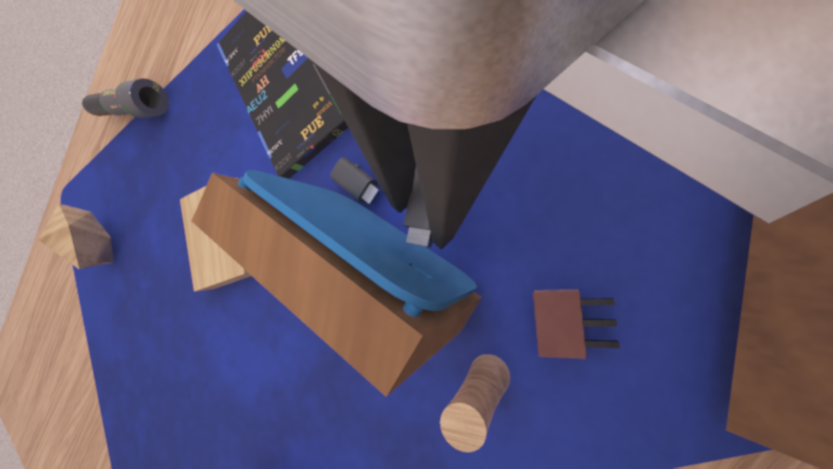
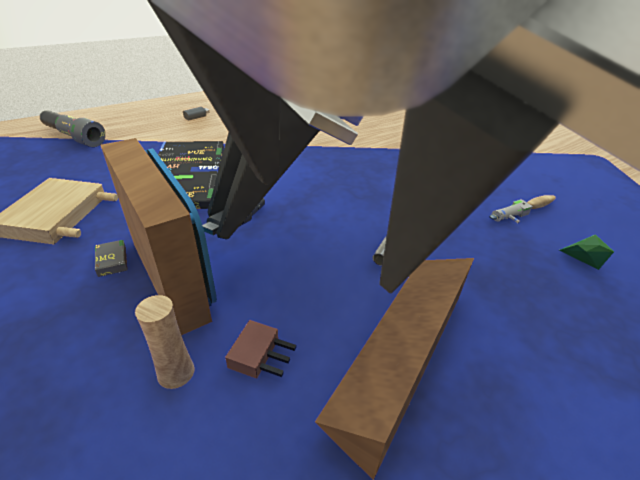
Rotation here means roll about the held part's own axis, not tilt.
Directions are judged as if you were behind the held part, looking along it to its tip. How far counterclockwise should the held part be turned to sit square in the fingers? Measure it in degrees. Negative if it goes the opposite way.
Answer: 11
